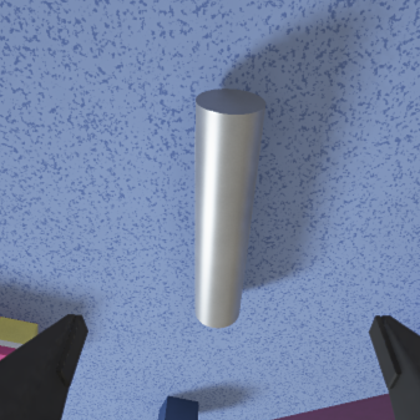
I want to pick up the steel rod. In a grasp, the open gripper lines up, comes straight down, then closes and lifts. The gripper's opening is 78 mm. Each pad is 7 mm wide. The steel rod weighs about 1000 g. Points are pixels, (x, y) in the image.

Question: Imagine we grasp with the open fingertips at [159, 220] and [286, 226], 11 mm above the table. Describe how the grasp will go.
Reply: It's held firmly, and lifts cleanly.
